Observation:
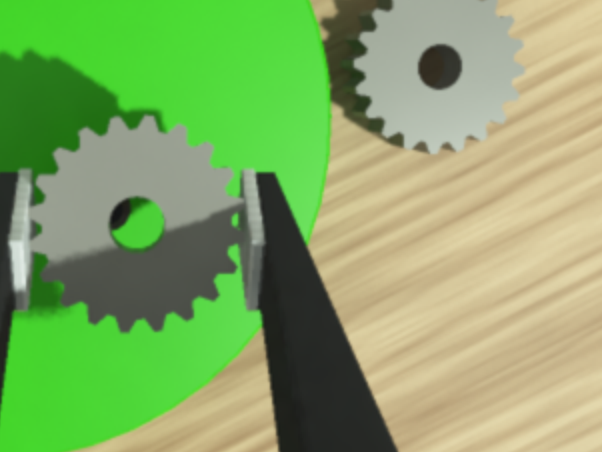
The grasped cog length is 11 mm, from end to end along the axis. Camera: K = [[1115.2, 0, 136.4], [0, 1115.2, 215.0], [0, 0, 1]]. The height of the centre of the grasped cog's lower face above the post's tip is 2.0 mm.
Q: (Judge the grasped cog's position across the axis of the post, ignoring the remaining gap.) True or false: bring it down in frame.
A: False

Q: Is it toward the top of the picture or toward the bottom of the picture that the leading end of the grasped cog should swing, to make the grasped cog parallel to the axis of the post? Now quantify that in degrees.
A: Up, 5 deg

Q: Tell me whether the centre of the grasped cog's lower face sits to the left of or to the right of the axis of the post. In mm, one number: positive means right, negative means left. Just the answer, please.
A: +4.8

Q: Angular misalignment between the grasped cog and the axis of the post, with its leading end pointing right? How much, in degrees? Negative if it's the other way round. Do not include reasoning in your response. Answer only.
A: +4

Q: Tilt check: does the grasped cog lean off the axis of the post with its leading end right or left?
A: Right
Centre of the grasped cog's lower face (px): [136, 221]
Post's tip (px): [108, 209]
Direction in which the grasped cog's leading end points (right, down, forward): [0.00, -0.05, 1.00]
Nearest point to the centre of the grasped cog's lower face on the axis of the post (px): [108, 211]
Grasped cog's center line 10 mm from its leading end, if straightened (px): [140, 229]
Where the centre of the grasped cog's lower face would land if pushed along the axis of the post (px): [136, 219]
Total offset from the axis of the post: 5.1 mm
